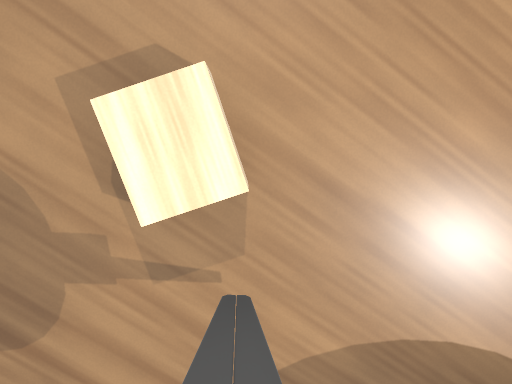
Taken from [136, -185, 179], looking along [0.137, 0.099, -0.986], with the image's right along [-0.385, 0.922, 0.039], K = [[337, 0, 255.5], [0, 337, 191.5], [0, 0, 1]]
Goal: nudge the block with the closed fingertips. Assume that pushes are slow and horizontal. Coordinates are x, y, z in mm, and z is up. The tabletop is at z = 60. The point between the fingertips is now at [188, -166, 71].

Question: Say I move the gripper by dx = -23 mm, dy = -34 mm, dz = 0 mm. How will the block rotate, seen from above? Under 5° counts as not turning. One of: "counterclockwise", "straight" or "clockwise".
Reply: clockwise

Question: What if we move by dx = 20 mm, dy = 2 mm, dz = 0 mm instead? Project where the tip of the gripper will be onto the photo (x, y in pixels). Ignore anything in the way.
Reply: [219, 349]

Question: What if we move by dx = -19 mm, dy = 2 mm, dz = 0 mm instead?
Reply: [264, 251]

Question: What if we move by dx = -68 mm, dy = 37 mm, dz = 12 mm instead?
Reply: [443, 158]
